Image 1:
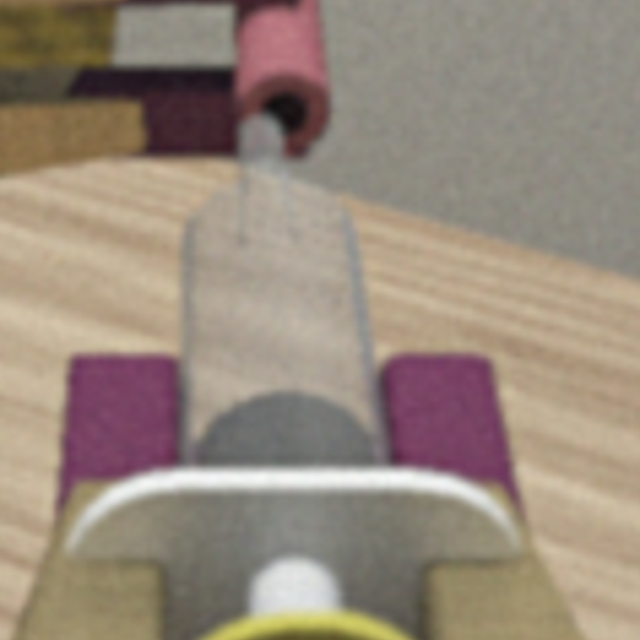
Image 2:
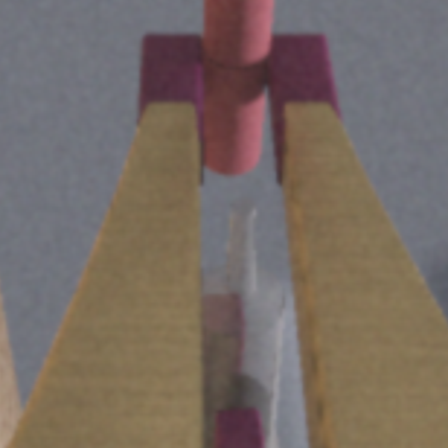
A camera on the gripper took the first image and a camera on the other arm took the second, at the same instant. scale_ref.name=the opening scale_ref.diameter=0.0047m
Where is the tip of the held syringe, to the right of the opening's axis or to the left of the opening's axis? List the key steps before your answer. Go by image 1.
Tip at (260, 133), opening at (285, 113)
Gap along the axis ≈ 8.7 mm
Pushed straight in, it lands at (257, 91)
Its miss has a component of 25.7 px left
Scale that way ≈ 10.82 px/mm
Offset = 25.7 / 10.82 = 2.4 mm
Final answer: Left

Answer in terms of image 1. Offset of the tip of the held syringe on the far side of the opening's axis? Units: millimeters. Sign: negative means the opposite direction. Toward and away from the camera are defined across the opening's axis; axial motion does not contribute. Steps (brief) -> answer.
Image 1: tip at (260, 133), opening at (285, 113)
Image 2: tip at (243, 205), opening at (228, 153)
Let g be the gap along the axis, d the offset away from image 1's camera, and s the offset to the right in image 1
s ≈ -2.4 mm
In image 1 it looks 1.6 mm out along the axis: 0.44 g + 0.9 d + 0.01 s = 1.6
In image 2 it looks 7.4 mm out along the axis: 0.66 g + 0.07 d - 0.75 s = 7.4
Solving: g = 8.7 mm, d = -2.5 mm
Final answer: -2.5

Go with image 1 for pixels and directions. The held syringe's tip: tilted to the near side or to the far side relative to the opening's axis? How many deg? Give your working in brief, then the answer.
Tip at (260, 133)
50 mm back along its center line: (282, 433)
If it were straight, that would be at (279, 448)
The difference has a component of 15.0 px to the near side
At about 11.94 px/mm, that's 15.0 / 11.94 = 1.3 mm
Its rear end leans asin(1.3 / 50) = 1° that way, so its tip points to the far side
Final answer: Far side, 1°

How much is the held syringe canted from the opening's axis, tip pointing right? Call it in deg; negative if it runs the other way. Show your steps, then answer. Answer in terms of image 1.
Tip at (260, 133)
50 mm back along its center line: (282, 433)
If it were straight, that would be at (279, 448)
The difference has a component of 4.2 px right
At about 14.29 px/mm, that's 4.2 / 14.29 = 0.3 mm
Its rear end leans asin(0.3 / 50) = 0° that way
Final answer: 0
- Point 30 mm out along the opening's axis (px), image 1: (298, 273)
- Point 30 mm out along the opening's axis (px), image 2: (220, 280)
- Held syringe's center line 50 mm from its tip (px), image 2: (235, 390)
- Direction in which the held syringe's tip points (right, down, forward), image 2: [-0.01, -0.76, -0.66]
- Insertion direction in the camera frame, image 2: [0.02, -0.76, -0.65]
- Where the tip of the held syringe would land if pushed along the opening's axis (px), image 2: (246, 166)
